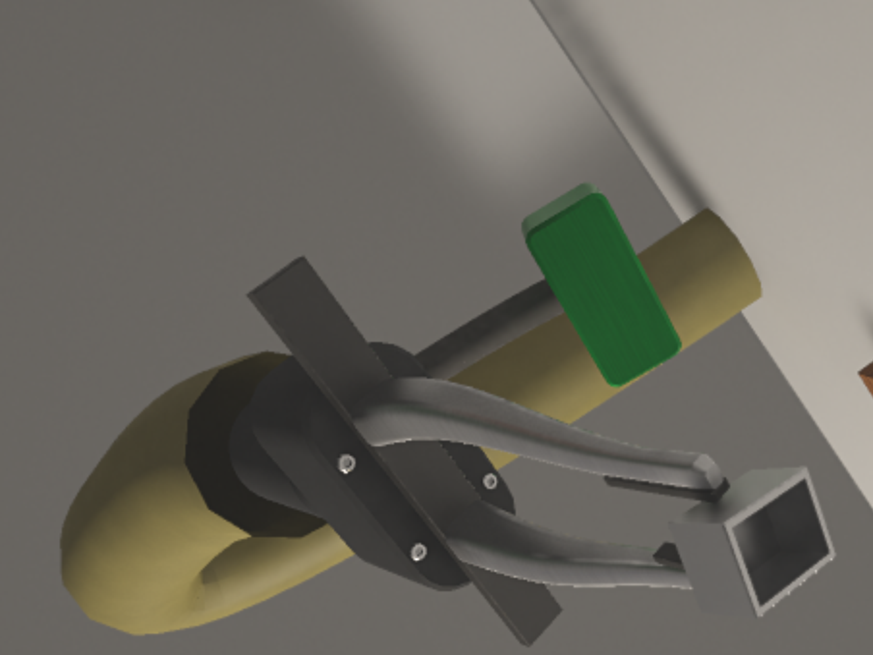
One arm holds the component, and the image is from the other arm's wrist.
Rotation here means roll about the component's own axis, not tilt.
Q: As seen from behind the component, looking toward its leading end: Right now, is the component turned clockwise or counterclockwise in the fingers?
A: counterclockwise

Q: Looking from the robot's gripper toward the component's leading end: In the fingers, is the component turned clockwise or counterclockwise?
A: counterclockwise

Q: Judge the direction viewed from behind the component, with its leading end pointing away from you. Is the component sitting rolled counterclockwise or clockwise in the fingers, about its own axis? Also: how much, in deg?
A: counterclockwise, 17°

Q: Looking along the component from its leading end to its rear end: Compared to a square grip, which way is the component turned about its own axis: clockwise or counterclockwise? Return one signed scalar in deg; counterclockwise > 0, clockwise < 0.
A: -17
